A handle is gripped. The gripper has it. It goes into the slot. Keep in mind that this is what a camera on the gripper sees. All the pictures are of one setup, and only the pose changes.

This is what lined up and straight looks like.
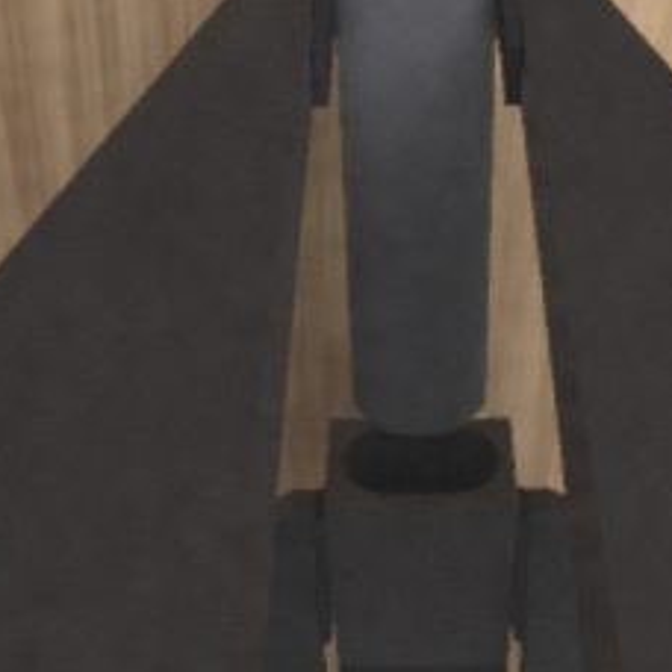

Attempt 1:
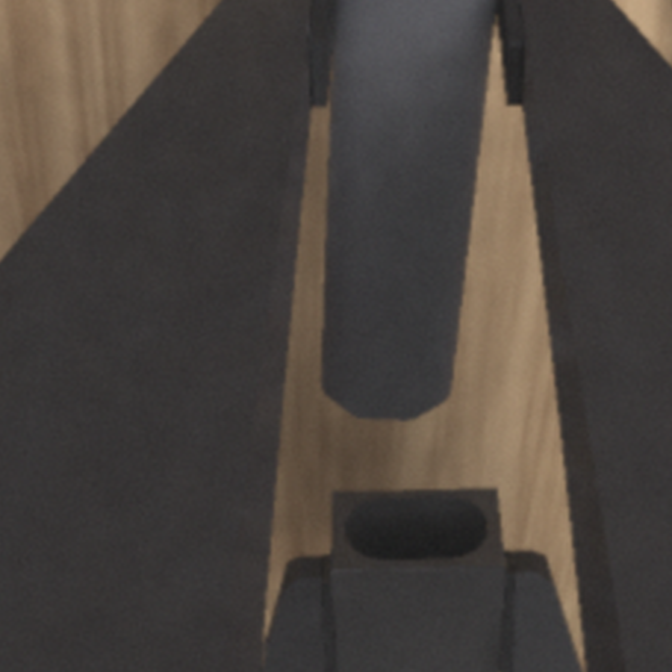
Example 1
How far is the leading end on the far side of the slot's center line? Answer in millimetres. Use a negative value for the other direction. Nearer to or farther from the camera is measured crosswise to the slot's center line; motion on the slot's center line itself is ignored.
-3.7
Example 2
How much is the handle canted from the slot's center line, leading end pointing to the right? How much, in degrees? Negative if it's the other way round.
-4

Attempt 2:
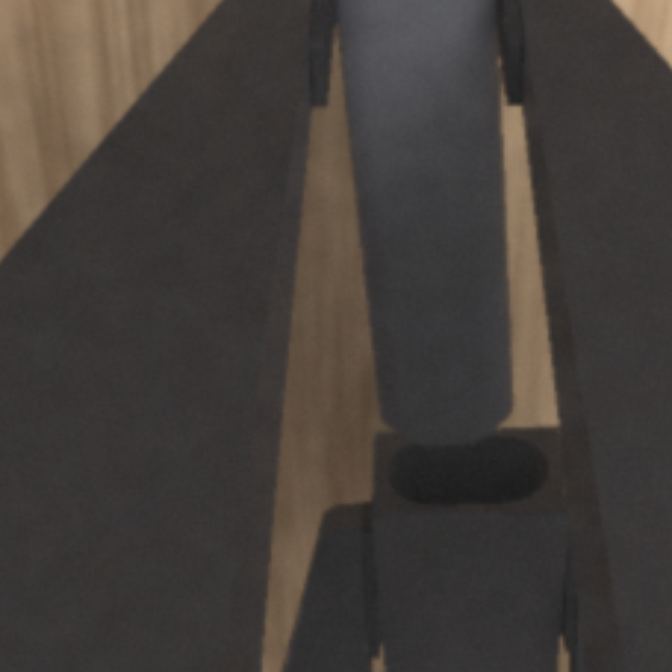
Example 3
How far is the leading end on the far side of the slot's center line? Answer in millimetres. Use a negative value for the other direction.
-0.2
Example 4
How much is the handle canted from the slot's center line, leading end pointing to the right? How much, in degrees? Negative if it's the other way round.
2

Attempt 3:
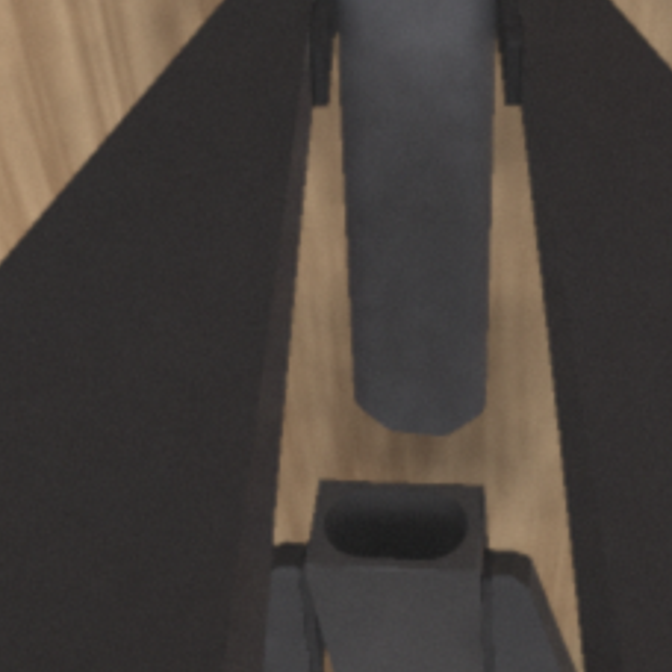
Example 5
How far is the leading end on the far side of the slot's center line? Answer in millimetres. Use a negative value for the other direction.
-3.1
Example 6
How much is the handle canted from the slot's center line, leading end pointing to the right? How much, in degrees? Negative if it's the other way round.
-4

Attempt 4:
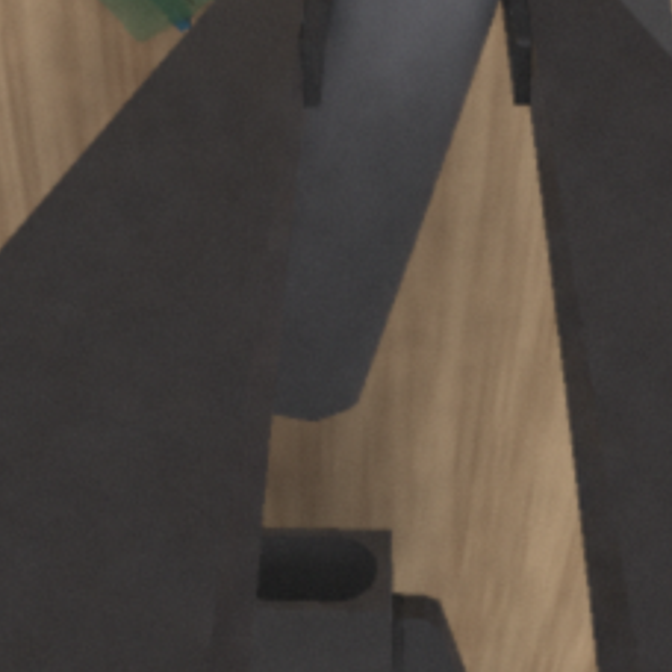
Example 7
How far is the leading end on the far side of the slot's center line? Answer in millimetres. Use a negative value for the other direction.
1.8
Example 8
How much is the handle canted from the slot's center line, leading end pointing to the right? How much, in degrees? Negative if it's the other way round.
-15

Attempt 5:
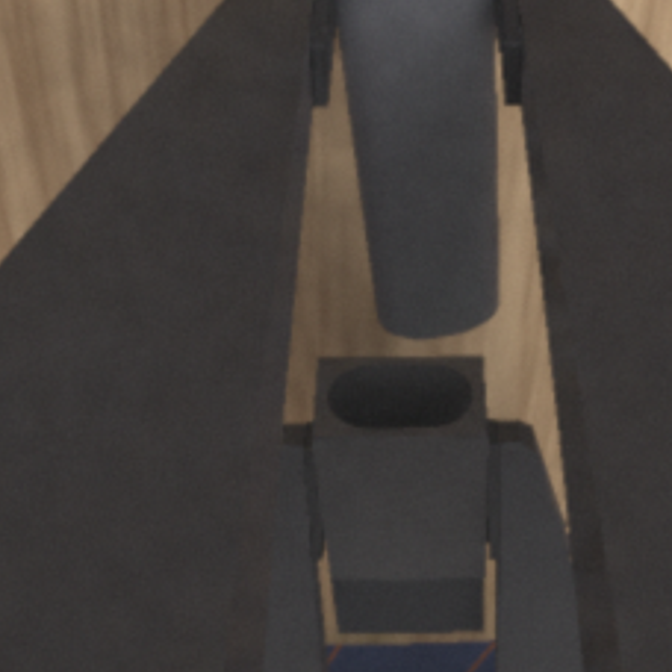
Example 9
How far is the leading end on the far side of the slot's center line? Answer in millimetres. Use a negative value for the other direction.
1.2
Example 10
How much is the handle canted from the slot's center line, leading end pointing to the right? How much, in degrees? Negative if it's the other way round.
2

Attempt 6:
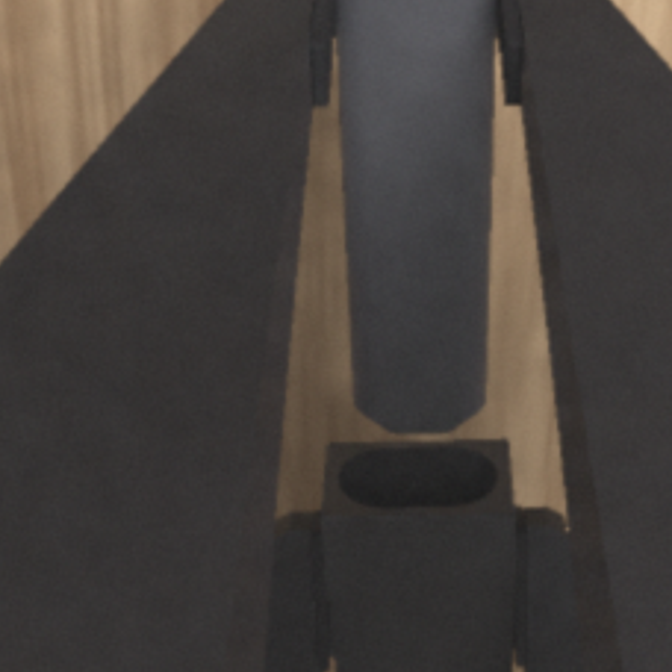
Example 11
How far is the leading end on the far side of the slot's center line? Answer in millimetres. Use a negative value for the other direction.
0.2
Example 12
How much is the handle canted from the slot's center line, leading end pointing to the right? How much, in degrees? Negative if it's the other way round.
-1

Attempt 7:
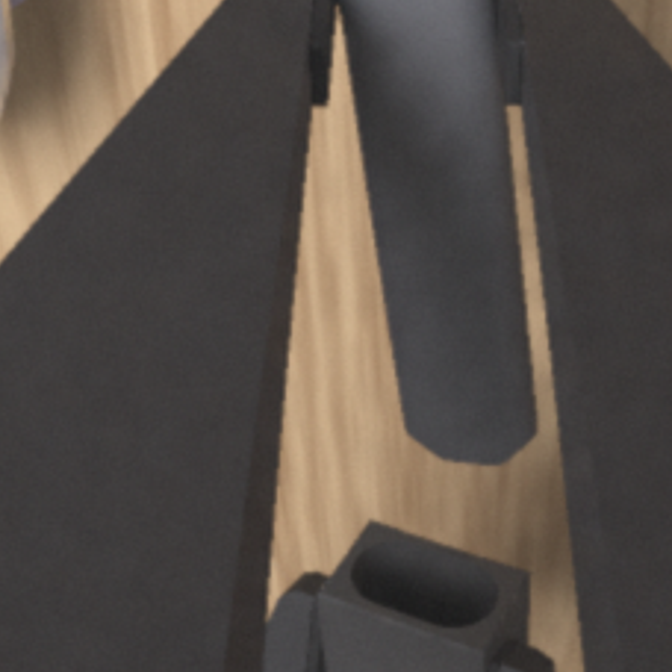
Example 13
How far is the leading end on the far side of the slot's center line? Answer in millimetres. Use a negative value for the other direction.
-0.2
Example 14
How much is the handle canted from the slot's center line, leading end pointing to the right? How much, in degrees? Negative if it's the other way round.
5
